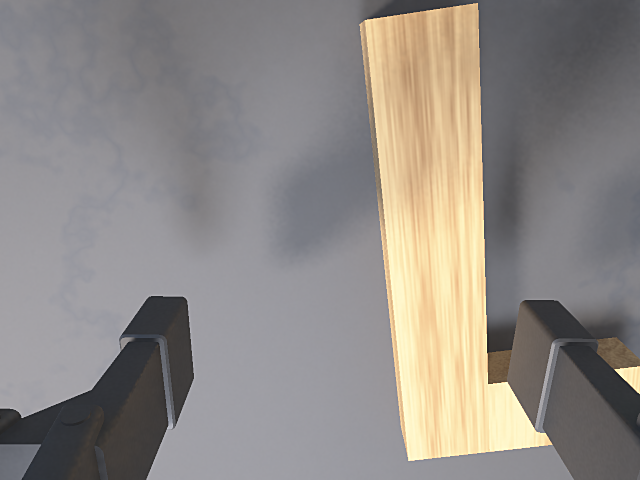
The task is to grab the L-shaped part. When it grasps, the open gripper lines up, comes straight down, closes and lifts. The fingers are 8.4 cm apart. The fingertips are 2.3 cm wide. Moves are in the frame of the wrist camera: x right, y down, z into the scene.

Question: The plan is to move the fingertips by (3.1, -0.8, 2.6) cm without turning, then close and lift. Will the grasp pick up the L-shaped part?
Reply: Yes

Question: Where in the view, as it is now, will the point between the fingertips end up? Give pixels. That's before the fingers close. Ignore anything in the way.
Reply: (444, 298)

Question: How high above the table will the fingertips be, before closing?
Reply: 0.8 cm

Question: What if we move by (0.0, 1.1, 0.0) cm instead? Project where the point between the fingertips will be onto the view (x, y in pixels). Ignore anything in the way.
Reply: (352, 384)

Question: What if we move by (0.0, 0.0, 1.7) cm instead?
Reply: (348, 329)
